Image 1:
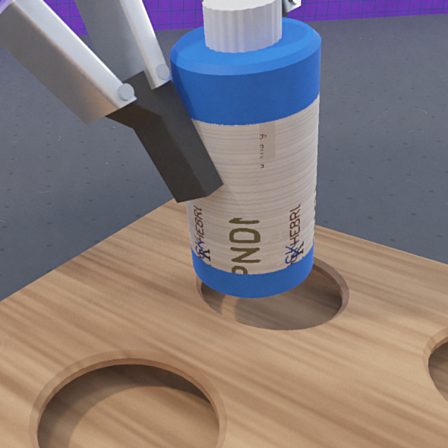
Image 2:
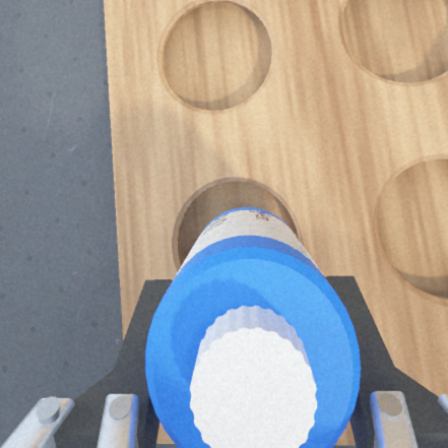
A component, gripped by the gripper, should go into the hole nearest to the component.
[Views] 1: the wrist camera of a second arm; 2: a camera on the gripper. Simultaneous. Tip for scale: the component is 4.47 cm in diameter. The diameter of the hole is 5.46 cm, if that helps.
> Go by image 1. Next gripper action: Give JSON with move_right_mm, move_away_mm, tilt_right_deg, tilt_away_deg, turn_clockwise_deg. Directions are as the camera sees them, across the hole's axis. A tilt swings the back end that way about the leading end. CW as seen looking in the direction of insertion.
{"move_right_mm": 7.8, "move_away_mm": 3.5, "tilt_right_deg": 5, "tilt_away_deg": 8, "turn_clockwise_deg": 0}
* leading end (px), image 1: x=251, y=261
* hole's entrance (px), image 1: x=270, y=283
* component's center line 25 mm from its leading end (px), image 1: x=249, y=207
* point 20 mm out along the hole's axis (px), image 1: x=275, y=239
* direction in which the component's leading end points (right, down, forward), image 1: [0.15, 0.80, 0.57]
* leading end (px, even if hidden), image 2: x=248, y=263
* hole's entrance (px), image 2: x=235, y=245
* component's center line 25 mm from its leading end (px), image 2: x=248, y=281
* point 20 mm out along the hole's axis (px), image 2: x=226, y=255
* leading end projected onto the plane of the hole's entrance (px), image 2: x=252, y=257
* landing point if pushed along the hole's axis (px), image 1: x=249, y=286
